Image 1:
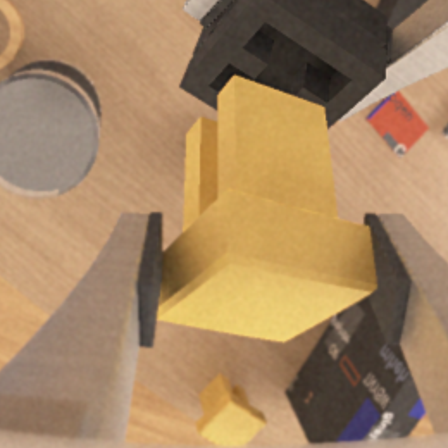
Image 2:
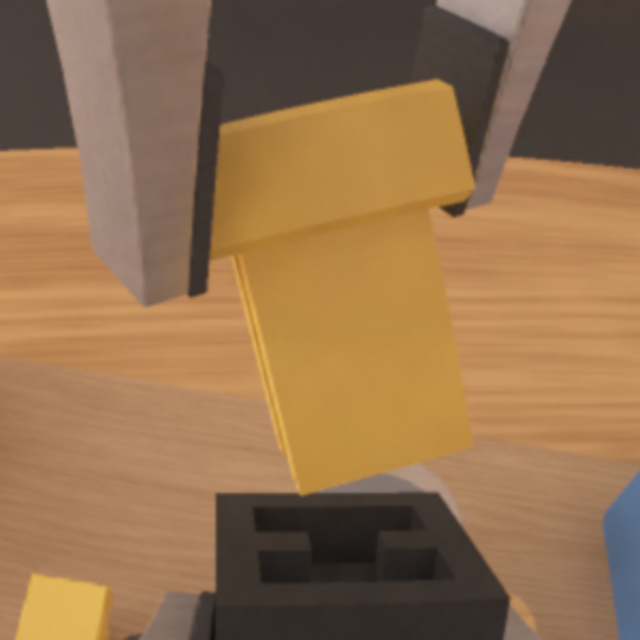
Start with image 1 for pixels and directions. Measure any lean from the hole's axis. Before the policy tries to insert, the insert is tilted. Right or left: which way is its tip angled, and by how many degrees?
Left, 13 degrees

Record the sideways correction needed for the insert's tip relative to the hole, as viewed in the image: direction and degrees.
Right, 13°

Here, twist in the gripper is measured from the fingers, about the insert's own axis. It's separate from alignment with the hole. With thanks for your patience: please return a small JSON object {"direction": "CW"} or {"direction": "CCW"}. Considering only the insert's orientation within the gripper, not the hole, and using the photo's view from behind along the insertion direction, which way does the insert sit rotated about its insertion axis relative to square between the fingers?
{"direction": "CW"}

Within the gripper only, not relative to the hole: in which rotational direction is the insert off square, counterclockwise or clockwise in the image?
Clockwise

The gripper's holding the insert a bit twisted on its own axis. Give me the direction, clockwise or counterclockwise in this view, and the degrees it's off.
Clockwise, 26°

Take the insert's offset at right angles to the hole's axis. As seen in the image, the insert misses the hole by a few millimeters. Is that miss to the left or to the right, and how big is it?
To the left, 3.0 mm

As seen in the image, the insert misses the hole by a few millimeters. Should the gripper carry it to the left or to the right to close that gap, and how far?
To the right, 3.0 mm

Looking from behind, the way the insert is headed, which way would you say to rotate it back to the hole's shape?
Clockwise.

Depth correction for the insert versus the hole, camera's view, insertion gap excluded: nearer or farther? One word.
nearer

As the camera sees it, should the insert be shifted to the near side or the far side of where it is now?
the near side

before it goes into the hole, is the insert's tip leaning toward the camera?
yes

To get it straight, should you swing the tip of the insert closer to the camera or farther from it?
farther

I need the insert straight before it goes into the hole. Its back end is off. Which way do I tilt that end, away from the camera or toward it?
Toward the camera.
